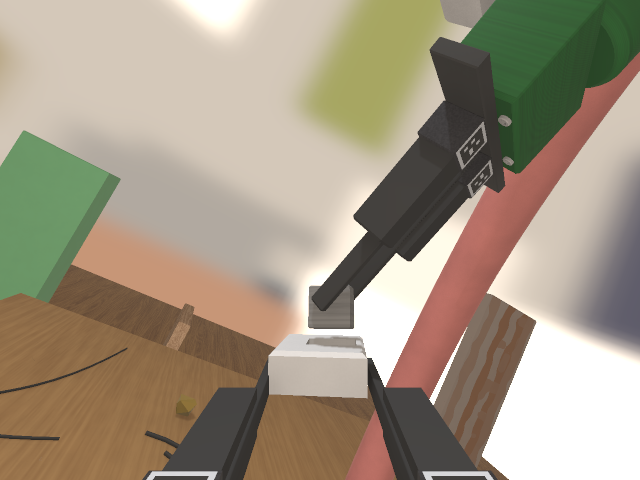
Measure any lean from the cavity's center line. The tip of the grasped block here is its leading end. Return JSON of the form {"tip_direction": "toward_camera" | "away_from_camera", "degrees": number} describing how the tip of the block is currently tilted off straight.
{"tip_direction": "toward_camera", "degrees": 11.7}

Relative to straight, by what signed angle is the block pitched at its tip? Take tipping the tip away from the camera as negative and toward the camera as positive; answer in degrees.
+11.7°

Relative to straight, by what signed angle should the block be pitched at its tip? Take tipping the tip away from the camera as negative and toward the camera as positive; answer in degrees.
-11.7°
